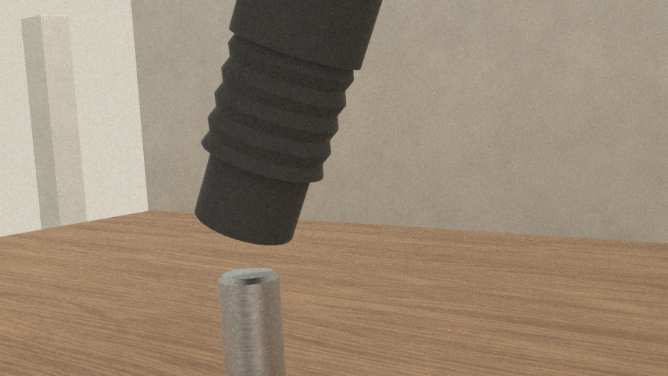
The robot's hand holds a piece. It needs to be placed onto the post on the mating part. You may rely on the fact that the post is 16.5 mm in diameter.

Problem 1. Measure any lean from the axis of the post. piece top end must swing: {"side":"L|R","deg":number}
{"side":"L","deg":19}

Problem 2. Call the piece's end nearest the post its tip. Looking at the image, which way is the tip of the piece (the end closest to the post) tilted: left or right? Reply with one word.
left

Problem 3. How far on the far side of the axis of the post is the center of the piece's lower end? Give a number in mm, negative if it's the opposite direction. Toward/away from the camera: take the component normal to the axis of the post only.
-2.4

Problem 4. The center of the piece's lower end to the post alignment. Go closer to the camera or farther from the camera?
farther

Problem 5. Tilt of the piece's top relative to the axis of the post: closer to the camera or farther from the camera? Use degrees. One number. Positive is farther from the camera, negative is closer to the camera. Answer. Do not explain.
-12

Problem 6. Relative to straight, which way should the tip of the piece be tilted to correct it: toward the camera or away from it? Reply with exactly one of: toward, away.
toward

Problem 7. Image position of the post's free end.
(248, 273)

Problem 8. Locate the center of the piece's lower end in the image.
(243, 223)

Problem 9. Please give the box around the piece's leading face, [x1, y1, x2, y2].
[194, 203, 292, 246]

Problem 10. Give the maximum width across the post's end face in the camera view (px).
52 px

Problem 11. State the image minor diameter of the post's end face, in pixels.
11 px

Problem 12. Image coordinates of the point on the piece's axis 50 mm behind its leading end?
(297, 39)

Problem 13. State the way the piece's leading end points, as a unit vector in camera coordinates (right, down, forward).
[-0.30, 0.92, 0.26]

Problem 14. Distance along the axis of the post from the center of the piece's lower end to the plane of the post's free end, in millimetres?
13.8 mm

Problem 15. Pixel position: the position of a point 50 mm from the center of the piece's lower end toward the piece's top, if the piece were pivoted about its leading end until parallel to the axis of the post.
(230, 31)

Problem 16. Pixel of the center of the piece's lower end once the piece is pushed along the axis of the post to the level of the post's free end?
(247, 275)
